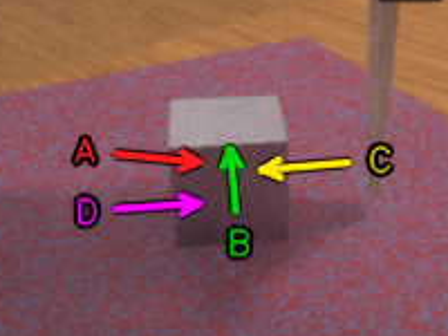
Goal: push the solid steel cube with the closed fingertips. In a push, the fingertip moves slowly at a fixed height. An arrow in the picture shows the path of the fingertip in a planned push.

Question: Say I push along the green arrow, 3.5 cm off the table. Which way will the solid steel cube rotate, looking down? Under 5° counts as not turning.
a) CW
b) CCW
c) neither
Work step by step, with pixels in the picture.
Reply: The push goes from (235, 211) to (229, 148).
In the picture, it goes mostly up.
The center of mass is at (228, 168). Projected to the push's height, it's at (227, 141).
The push's line passes through the center of mass.
Pushing up, through the center of mass, slides it with almost no turn.
Answer: c
